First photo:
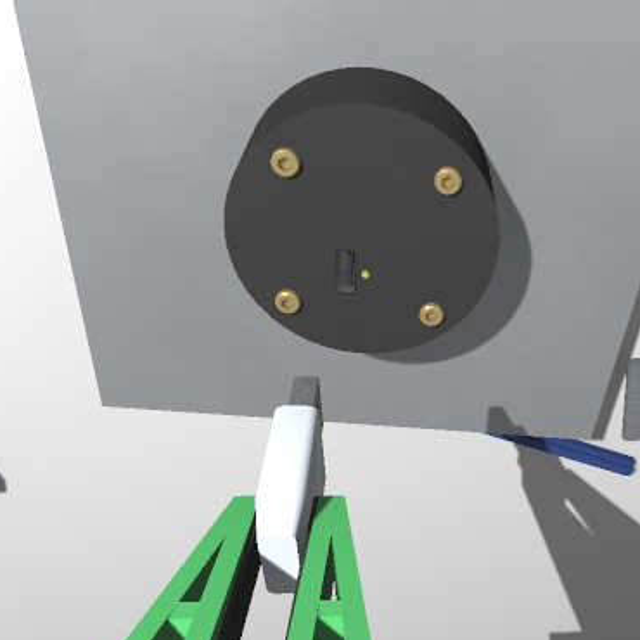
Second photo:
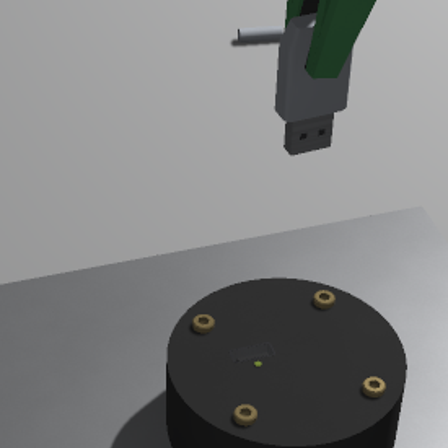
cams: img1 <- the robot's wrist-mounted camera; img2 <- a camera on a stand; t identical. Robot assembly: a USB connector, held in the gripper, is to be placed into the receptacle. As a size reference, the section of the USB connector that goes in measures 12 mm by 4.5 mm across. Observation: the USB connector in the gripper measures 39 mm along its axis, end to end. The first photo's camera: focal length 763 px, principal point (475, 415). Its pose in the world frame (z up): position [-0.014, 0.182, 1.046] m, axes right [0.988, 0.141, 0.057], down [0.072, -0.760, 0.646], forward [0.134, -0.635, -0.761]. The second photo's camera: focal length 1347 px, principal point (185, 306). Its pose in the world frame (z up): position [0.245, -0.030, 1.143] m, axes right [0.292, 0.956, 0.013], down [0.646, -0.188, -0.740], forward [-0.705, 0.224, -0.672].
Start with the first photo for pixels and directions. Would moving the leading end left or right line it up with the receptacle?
right
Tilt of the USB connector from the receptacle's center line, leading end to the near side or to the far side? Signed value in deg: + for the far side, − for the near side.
0
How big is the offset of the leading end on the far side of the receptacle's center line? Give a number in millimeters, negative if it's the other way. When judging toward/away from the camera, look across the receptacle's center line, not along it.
-12.5
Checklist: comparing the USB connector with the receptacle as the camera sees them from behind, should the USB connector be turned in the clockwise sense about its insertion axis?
Yes
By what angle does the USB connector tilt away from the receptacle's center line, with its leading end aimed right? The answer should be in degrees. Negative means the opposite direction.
0
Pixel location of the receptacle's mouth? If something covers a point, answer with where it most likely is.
(345, 272)
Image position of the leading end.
(309, 401)
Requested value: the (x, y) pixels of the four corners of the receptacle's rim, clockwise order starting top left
(337, 250), (356, 252), (354, 292), (336, 291)
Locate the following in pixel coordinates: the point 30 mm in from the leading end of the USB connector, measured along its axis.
(288, 521)
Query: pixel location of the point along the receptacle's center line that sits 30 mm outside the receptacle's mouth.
(336, 335)
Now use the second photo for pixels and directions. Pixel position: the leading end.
(307, 147)
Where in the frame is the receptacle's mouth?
(252, 352)
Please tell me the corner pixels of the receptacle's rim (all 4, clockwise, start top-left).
(229, 351), (268, 343), (274, 354), (235, 362)
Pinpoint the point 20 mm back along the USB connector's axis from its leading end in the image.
(312, 83)
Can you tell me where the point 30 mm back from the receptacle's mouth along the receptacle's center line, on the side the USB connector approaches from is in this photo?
(257, 276)
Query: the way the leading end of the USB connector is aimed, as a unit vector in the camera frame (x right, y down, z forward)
[-0.01, 0.74, 0.67]
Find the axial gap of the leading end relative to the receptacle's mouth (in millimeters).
70.8 mm
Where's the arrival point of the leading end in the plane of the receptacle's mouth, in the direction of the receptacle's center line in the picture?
(290, 339)
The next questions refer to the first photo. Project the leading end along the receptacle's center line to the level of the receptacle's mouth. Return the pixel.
(339, 227)
